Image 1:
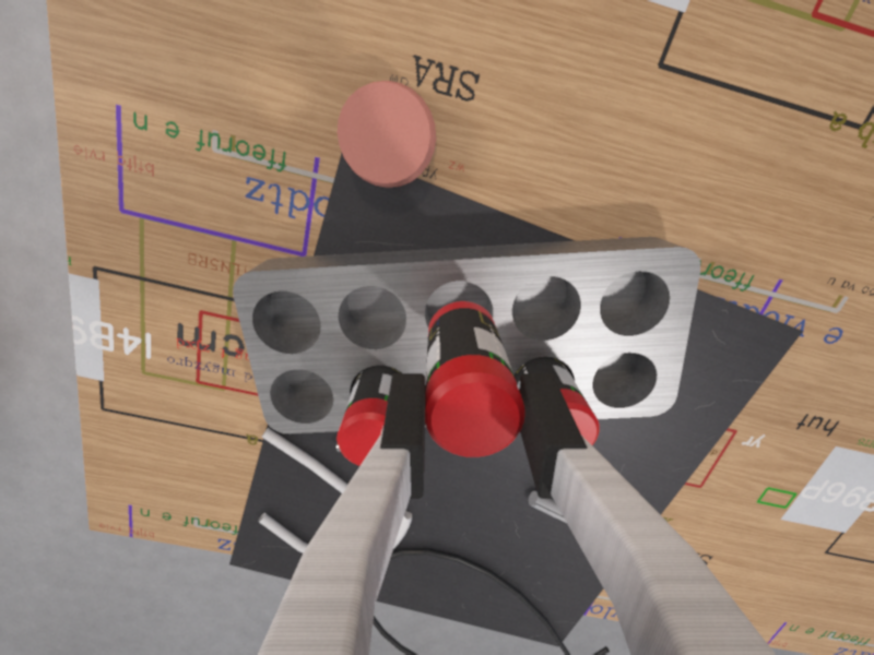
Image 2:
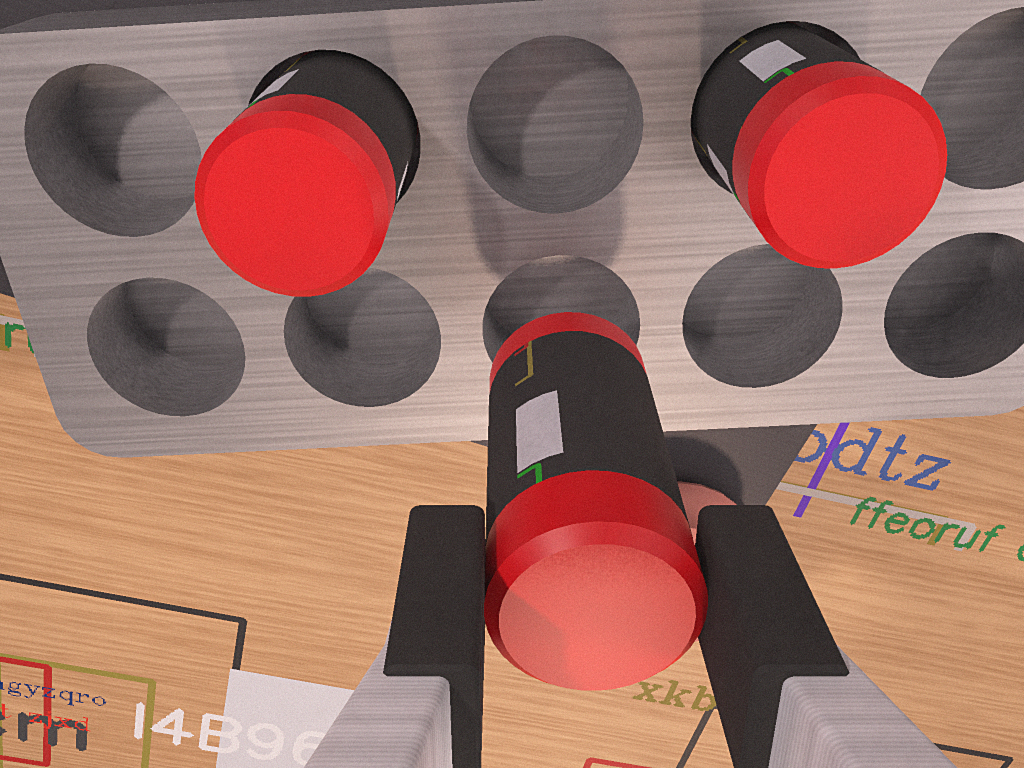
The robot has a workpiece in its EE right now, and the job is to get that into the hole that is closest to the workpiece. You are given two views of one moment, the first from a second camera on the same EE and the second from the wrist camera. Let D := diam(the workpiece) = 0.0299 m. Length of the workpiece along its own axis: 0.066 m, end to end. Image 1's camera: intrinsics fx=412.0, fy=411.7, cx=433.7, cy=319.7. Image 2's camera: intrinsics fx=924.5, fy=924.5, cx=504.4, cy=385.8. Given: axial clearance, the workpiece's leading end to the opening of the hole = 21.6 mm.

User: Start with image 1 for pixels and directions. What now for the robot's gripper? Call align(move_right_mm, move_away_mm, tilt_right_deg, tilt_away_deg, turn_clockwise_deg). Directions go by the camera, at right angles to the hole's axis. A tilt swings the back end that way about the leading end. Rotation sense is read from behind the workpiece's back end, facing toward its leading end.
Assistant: align(0.0, -0.1, 0, 0, 0)
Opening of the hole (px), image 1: (459, 314)
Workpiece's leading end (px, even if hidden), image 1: (461, 331)
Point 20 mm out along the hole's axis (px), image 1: (461, 330)
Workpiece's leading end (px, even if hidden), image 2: (566, 377)
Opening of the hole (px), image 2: (561, 329)
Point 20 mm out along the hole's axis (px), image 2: (566, 374)
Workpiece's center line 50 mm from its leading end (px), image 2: (587, 543)
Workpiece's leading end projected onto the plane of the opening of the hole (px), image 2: (560, 328)
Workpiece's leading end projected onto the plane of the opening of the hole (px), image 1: (459, 314)
